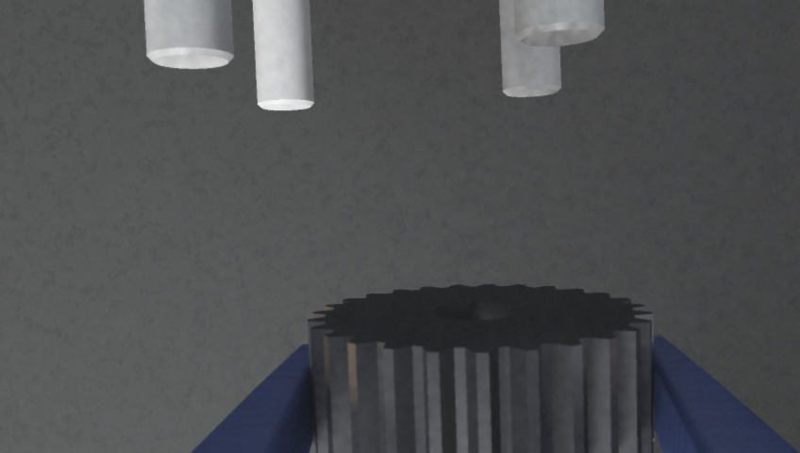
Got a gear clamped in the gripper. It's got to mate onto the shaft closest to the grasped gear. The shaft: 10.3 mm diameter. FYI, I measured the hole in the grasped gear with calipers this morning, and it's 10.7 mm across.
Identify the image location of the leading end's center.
(476, 310)

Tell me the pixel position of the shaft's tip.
(559, 38)

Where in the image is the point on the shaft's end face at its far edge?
(557, 46)

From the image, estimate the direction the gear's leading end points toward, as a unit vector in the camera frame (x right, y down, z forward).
[-0.03, -1.00, -0.07]

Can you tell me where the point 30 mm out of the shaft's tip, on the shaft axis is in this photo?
(568, 292)

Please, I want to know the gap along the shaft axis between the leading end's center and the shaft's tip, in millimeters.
32

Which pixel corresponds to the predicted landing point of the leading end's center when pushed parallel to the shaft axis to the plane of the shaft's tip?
(465, 42)

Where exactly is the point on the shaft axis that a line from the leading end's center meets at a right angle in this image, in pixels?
(569, 306)

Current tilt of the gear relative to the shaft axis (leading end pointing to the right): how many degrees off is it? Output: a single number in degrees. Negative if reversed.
1

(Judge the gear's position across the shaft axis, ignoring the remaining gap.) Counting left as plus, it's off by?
11 mm

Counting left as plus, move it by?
-11 mm

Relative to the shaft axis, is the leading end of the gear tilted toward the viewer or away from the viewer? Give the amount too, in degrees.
2° toward

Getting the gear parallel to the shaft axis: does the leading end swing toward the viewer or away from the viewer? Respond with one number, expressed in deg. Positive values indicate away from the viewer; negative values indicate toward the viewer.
2

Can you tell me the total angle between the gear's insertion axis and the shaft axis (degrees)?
3
